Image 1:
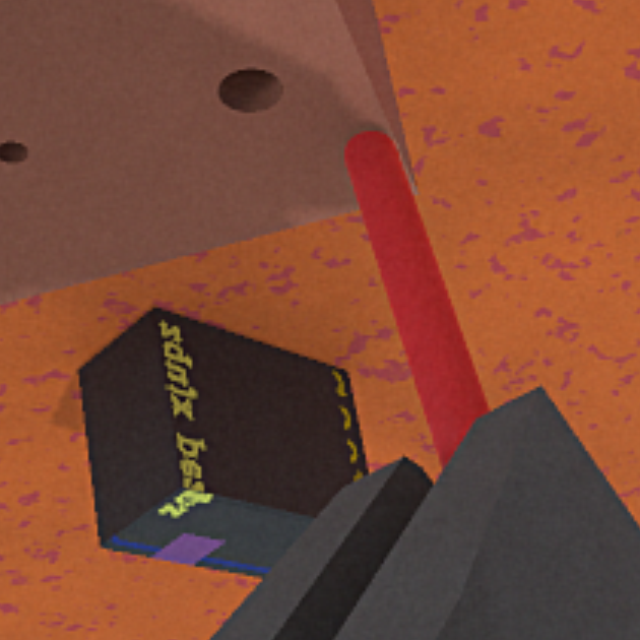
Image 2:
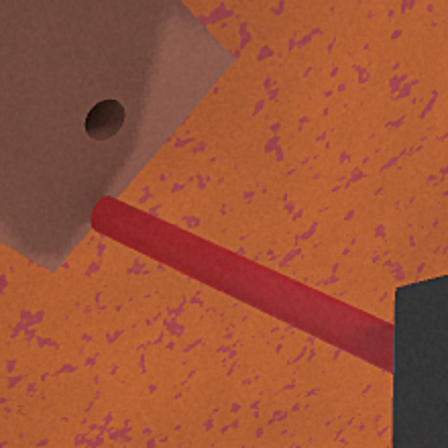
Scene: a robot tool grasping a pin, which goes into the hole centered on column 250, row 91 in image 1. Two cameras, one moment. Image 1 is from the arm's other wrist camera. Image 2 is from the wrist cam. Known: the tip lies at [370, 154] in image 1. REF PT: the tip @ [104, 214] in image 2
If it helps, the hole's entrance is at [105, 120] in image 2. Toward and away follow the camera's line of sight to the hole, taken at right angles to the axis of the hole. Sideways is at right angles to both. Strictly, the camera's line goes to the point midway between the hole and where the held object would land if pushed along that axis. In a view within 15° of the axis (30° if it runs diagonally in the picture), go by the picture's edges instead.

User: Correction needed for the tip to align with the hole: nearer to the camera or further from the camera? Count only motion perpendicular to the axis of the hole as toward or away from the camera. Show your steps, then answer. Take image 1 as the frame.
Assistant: Image 1: tip at [370, 154], hole at [250, 91]
Image 2: tip at [104, 214], hole at [105, 120]
Let g be the gap along the axis, d the offset away from image 1's camera, and s the offset to the right in image 1
s ≈ 8.8 mm
In image 1 it looks 6.4 mm out along the axis: 0.75 g + 0.66 d - 0.03 s = 6.4
In image 2 it looks 8.2 mm across the axis (down is positive): 1.0 d + 0.09 s = 8.2
Solving: g = 2.4 mm, d = 7.4 mm
Final answer: Nearer

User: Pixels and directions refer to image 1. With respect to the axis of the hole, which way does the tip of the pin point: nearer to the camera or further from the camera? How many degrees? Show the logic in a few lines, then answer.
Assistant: If it were straight, the pin would be seen about 51° from end-on
It's seen about 34° from end-on
Its back end leans 51 - 34 = 17° nearer to the camera, so its tip points further from the camera
Final answer: 17 degrees further

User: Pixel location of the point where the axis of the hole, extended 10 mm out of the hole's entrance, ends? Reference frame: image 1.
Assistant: [268, 185]

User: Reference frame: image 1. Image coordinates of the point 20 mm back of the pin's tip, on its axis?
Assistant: [416, 289]

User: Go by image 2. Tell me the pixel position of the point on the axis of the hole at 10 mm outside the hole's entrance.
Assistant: [147, 163]

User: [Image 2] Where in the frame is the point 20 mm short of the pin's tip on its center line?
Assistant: [228, 272]

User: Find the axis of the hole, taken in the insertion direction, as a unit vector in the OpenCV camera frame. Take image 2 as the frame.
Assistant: [-0.54, -0.62, 0.56]

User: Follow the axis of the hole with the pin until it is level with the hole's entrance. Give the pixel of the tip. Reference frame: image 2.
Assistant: [95, 204]

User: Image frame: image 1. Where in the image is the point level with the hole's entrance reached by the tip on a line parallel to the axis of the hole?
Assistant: [366, 133]
